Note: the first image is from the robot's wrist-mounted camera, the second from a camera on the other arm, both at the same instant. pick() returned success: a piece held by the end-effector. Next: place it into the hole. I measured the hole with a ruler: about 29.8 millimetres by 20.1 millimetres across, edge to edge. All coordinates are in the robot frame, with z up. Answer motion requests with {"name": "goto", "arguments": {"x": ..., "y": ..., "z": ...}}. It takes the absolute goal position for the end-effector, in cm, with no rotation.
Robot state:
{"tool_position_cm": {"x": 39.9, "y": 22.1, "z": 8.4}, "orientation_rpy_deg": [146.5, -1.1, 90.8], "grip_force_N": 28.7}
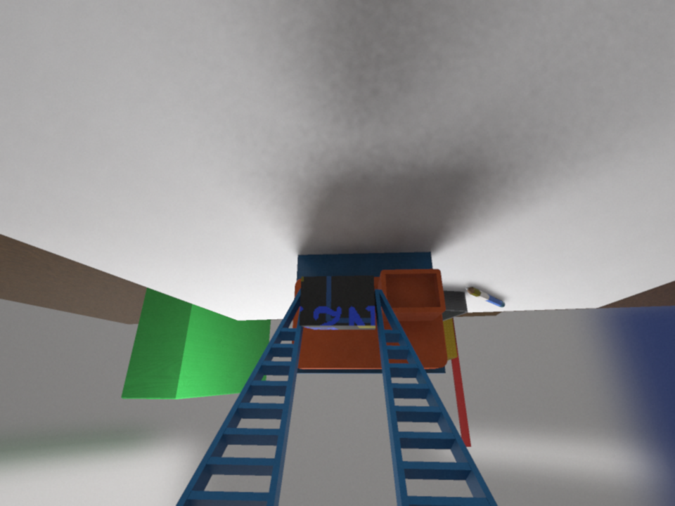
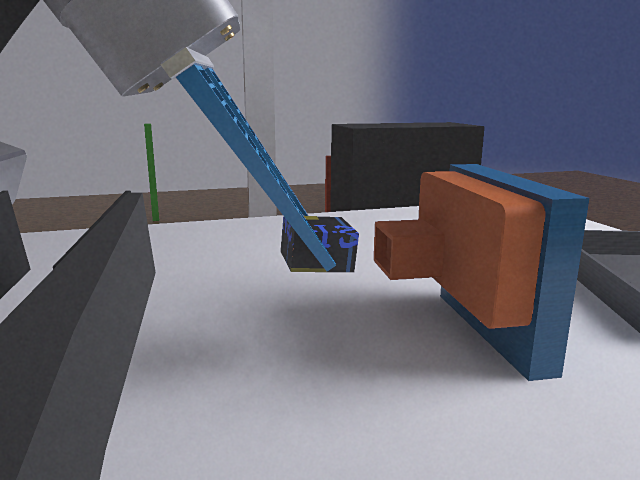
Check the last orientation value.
[146.5, -1.1, 90.8]
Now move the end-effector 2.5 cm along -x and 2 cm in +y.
{"name": "goto", "arguments": {"x": 37.4, "y": 24.1, "z": 8.4}}
